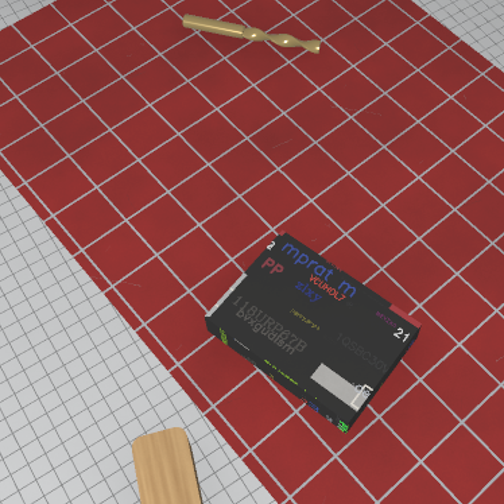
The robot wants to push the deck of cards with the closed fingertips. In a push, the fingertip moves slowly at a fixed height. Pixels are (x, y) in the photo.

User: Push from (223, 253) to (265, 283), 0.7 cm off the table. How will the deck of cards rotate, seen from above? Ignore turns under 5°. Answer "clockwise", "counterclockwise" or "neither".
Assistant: neither
